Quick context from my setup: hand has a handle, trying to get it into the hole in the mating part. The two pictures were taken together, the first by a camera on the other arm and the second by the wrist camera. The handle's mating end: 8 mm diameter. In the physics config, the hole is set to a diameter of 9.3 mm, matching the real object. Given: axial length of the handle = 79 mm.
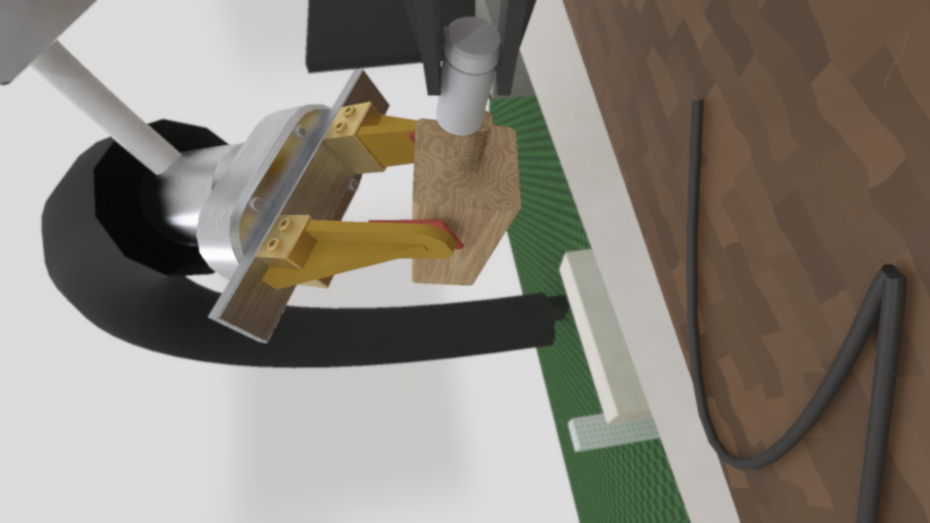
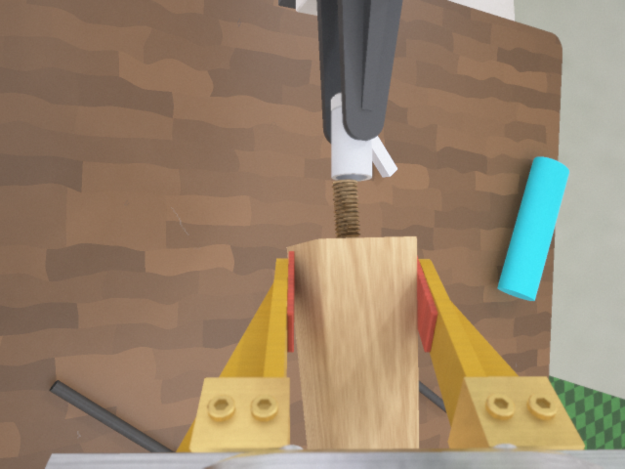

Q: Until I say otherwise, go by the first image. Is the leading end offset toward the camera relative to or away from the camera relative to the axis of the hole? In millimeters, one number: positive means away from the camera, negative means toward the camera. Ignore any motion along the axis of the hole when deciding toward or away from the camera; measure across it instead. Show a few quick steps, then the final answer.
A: The first image: leading end at (478, 118), hole at (459, 115)
The second image: leading end at (344, 181), hole at (351, 177)
Let g be the gap along the axis, d the offset away from the first image's camera, and s the offset to the right in the first image
s ≈ 4.8 mm
In the first image it looks -0.4 mm out along the axis: 0.65 g - 0.76 d + 0.02 s = -0.4
In the second image it looks 1.2 mm out along the axis: 0.98 g - 0.05 d + 0.2 s = 1.2
Solving: g = 0.3 mm, d = 0.9 mm
Final answer: 0.9

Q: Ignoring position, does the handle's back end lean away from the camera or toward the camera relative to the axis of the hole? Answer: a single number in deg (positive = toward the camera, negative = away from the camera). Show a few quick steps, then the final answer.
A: Leading end at (478, 118)
50 mm back along its center line: (452, 219)
If it were straight, that would be at (454, 213)
The difference has a component of 6.7 px toward the camera
At about 2.5 px/mm, that's 6.7 / 2.5 = 2.7 mm
Its back end leans asin(2.7 / 50) = 3° that way, so its leading end points away from the camera
Final answer: 3

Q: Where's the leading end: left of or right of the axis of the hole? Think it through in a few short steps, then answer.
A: Leading end at (478, 118), hole at (459, 115)
Gap along the axis ≈ 0.3 mm
Pushed straight in, it lands at (478, 117)
Its miss has a component of 19.1 px right
Scale that way ≈ 4.0 px/mm
Offset = 19.1 / 4.0 = 4.8 mm
Final answer: Right
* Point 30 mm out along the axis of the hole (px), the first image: (446, 181)
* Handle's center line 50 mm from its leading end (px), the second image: (354, 349)
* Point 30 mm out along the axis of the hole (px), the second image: (352, 280)
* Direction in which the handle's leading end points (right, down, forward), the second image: [-0.05, -1.00, 0.08]
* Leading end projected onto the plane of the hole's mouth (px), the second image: (344, 180)

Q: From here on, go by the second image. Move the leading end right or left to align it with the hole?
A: Right
